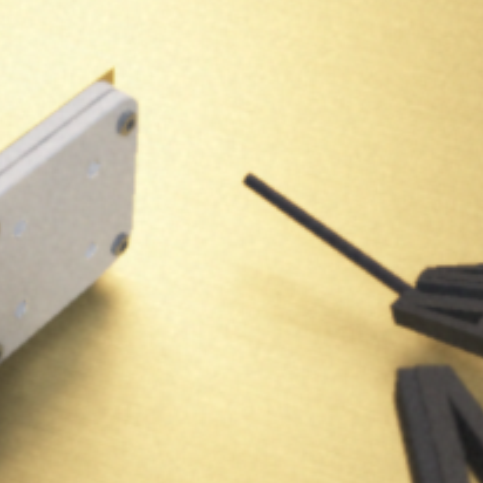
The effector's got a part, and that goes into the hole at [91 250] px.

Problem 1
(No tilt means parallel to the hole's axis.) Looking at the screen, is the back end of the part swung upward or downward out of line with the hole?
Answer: downward

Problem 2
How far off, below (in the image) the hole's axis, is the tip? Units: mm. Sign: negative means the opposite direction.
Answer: -27.6

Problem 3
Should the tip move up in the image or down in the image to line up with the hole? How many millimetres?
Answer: down, 27.6 mm
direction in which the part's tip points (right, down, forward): [-0.76, -0.58, 0.28]

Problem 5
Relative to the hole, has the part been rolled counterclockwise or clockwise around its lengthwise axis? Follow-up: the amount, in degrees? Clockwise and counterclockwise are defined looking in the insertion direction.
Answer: Can't tell exactly from this view: probably between 10 degrees clockwise and 56 degrees counterclockwise. I'd look again from closer, or from another side.
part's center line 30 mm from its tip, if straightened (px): [369, 241]

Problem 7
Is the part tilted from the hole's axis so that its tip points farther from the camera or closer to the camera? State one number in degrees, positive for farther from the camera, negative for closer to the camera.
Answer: -6

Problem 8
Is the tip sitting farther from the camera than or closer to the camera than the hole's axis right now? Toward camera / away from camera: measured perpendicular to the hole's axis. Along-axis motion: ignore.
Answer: farther
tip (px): [245, 177]
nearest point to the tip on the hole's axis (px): [137, 276]
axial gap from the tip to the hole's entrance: 11.5 mm
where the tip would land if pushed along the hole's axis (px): [200, 154]
